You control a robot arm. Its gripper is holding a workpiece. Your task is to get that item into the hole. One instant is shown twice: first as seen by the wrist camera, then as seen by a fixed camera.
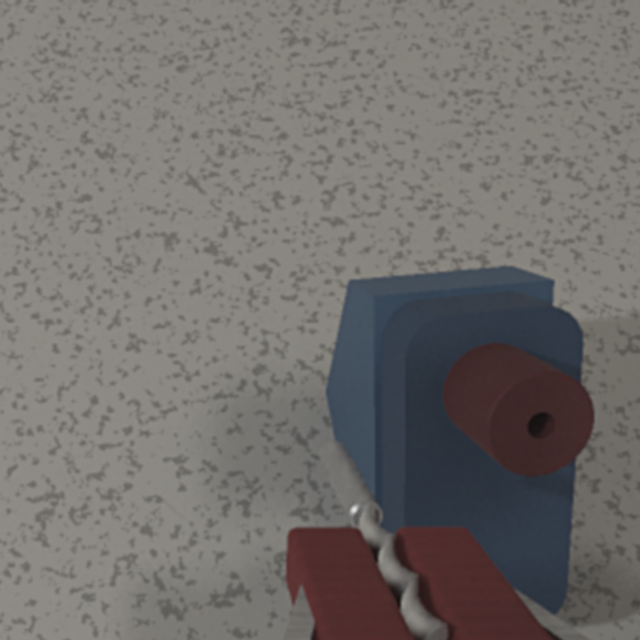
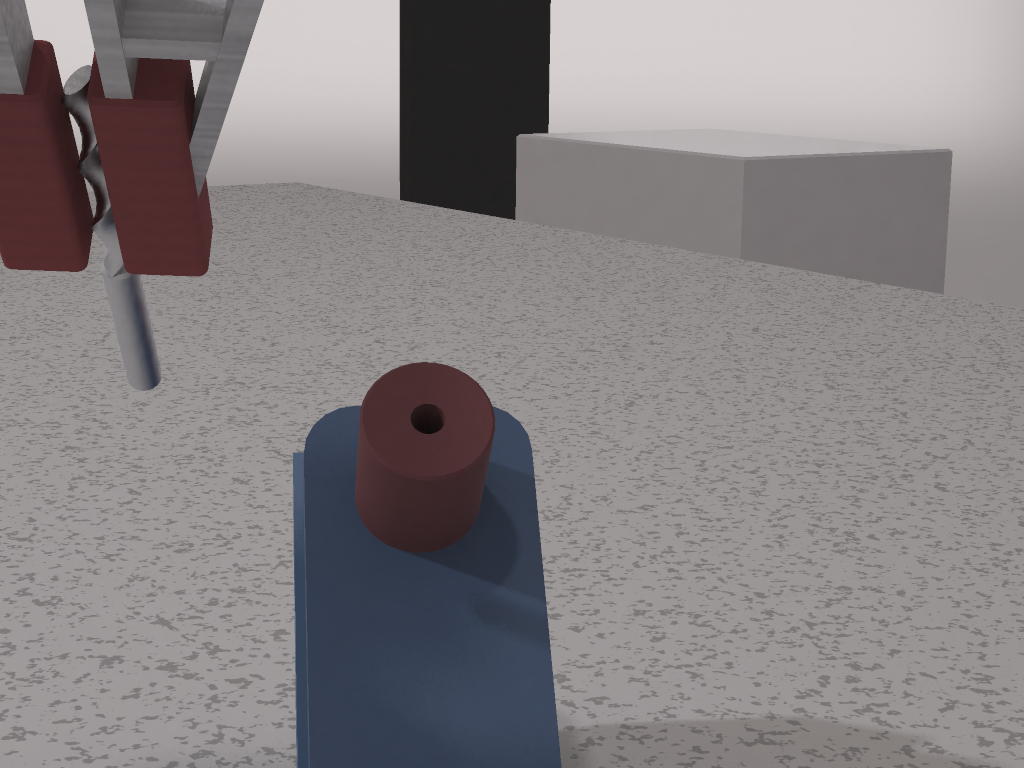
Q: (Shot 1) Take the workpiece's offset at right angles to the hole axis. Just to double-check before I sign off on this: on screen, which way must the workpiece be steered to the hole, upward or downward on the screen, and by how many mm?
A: Upward, 1 mm
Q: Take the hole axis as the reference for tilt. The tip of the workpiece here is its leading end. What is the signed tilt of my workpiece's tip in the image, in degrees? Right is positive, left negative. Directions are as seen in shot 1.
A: 2°
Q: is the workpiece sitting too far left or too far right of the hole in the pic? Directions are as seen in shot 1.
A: too far left
